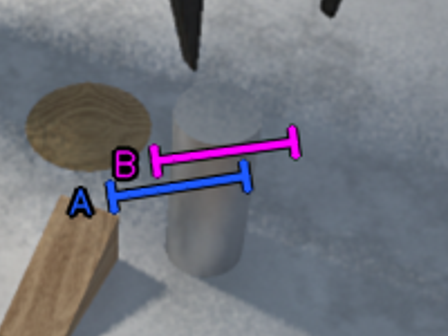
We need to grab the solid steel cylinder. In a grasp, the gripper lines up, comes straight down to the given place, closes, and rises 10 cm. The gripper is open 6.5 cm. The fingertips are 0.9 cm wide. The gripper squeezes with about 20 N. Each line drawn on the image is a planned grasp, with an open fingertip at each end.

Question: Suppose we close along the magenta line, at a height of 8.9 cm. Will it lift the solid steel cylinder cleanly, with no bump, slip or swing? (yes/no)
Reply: no
